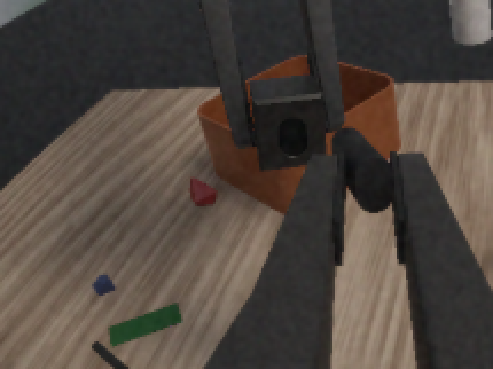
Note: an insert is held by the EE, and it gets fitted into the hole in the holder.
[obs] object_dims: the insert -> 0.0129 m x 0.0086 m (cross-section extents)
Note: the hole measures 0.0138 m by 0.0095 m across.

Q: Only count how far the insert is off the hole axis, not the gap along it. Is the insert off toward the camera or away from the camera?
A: toward the camera

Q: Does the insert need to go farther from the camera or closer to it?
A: Farther from the camera, by 7 mm.

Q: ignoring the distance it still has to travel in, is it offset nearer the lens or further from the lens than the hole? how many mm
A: nearer the lens, 7 mm

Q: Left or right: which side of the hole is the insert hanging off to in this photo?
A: right

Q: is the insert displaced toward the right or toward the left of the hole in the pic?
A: toward the right

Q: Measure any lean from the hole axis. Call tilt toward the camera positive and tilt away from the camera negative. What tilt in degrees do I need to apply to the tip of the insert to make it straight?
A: +7°

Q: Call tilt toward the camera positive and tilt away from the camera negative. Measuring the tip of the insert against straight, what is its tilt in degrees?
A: -7°

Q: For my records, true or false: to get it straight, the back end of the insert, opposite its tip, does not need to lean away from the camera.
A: False
